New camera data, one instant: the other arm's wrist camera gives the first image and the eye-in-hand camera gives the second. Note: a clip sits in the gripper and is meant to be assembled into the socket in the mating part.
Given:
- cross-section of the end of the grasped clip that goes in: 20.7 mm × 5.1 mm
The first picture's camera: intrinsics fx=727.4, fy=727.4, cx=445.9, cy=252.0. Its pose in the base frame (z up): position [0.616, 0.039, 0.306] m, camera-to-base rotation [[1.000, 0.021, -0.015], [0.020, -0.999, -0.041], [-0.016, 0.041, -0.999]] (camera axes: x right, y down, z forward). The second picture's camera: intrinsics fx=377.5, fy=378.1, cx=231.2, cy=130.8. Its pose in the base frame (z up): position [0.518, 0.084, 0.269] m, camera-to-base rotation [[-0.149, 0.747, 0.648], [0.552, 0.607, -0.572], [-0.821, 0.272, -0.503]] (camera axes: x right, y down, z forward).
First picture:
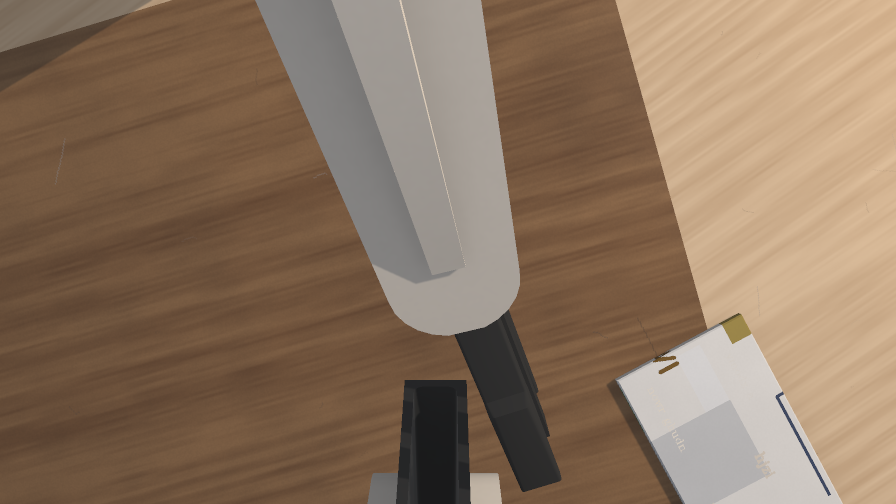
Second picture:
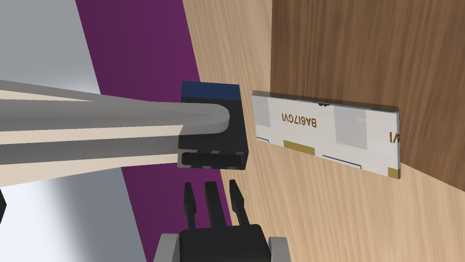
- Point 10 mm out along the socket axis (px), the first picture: [433, 387]
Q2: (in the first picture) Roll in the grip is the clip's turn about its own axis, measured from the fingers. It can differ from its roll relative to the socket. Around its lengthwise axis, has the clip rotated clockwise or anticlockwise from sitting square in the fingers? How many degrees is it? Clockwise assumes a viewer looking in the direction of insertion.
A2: Anticlockwise, 1°
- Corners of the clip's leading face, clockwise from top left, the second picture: [184, 182], [234, 179], [234, 191], [185, 194]
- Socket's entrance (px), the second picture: [212, 159]
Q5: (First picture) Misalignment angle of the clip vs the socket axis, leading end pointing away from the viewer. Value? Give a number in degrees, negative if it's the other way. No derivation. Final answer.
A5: -2
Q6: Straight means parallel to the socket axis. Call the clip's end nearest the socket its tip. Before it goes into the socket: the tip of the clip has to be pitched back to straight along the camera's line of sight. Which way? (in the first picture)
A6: Away from the lens
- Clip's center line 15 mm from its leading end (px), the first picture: [495, 347]
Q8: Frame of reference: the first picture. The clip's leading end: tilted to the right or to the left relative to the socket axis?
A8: Right
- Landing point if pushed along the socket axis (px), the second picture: [210, 183]
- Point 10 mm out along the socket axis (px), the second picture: [213, 181]
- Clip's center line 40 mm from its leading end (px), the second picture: [225, 259]
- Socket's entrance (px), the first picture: [434, 443]
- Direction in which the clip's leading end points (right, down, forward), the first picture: [0.34, 0.82, 0.46]
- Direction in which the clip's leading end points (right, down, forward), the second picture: [-0.16, -0.36, 0.92]
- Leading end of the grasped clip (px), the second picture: [210, 186]
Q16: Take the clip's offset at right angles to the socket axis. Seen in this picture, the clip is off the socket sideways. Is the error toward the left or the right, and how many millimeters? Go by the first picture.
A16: Toward the right, 12.6 mm
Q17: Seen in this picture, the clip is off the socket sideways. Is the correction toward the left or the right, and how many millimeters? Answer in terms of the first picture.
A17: Toward the left, 12.6 mm
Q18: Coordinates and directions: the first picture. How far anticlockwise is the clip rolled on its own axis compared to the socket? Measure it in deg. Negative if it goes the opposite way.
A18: 4
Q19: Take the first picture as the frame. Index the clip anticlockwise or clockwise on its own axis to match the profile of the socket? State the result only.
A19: Clockwise
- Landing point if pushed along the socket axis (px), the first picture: [529, 442]
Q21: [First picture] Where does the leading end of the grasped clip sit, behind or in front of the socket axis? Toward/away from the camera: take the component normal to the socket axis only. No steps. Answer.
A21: Behind
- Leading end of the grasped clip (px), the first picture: [529, 433]
